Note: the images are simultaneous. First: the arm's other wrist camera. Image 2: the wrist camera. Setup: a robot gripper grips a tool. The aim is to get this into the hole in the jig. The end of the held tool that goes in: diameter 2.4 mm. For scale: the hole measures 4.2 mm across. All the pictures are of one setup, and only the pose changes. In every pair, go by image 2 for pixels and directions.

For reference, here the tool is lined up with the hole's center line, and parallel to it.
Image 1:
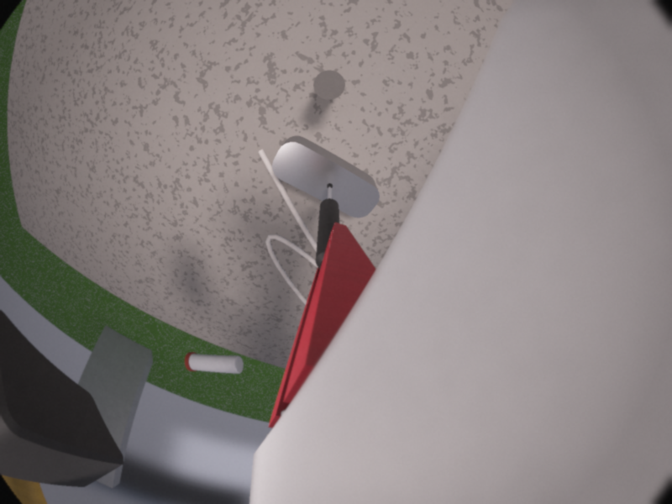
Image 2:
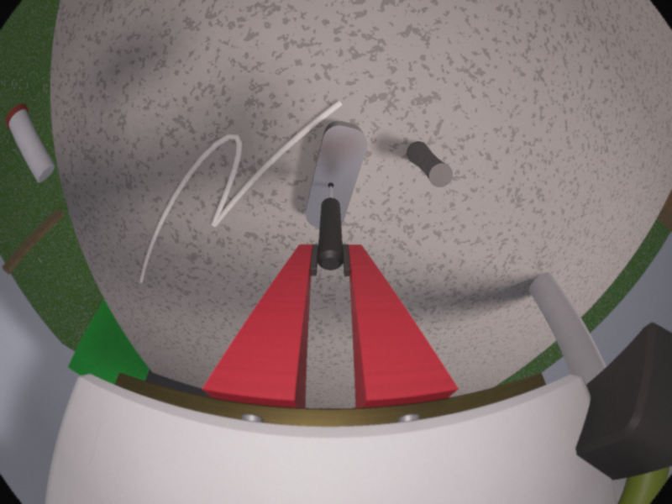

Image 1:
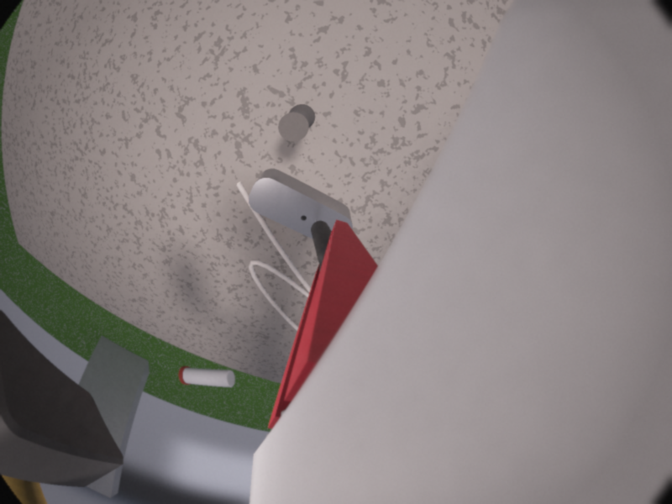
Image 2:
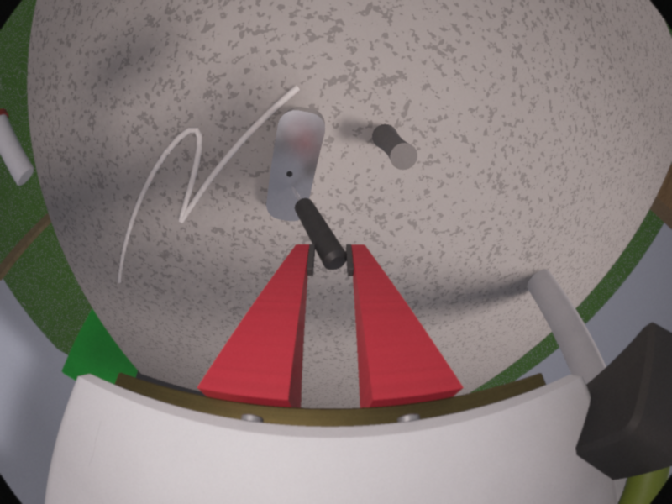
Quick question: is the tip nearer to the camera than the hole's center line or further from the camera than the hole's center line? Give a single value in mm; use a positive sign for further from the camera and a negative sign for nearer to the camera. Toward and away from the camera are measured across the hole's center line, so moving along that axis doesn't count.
8
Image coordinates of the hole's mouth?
[289, 174]
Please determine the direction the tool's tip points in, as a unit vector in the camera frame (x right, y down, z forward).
[-0.37, -0.61, 0.70]
